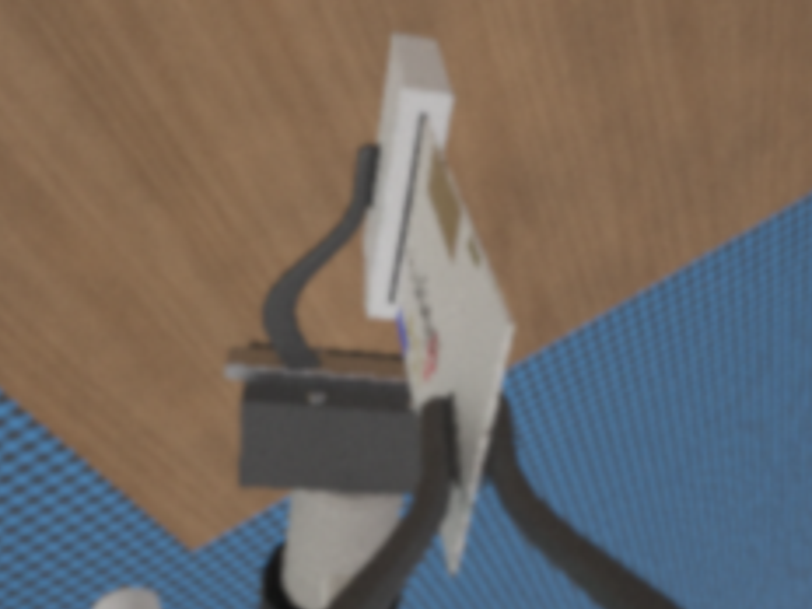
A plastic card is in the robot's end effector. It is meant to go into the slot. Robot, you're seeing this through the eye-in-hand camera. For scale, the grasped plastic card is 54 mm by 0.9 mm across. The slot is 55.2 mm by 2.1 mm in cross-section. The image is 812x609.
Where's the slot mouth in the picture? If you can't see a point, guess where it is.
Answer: (406, 216)
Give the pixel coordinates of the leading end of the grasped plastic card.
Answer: (411, 226)
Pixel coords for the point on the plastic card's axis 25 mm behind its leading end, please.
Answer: (425, 277)
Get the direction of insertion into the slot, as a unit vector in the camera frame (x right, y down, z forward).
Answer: [-0.11, -0.62, 0.78]
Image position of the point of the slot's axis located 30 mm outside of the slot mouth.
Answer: (413, 276)
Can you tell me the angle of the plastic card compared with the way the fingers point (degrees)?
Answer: 7
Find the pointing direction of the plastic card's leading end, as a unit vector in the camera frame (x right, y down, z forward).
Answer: [-0.17, -0.59, 0.79]
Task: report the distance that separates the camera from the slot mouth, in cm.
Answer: 21.1 cm
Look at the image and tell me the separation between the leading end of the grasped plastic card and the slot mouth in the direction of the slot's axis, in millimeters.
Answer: 12
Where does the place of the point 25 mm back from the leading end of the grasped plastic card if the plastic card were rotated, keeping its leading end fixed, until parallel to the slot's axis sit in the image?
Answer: (418, 280)
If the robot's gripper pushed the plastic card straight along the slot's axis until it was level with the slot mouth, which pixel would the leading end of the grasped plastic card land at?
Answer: (408, 203)
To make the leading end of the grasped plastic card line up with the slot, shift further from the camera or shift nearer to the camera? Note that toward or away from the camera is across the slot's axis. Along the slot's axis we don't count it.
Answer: further
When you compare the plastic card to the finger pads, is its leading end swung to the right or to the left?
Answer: left
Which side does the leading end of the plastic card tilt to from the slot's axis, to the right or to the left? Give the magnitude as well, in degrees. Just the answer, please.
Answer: 4 degrees left
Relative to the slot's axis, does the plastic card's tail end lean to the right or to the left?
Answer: right
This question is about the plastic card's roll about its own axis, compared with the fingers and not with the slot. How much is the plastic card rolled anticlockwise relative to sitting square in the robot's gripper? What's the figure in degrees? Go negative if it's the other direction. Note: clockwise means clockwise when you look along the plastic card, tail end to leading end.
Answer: -14
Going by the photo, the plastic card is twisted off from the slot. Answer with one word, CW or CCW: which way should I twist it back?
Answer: CW
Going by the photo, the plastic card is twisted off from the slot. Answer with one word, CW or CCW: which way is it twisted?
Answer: CCW
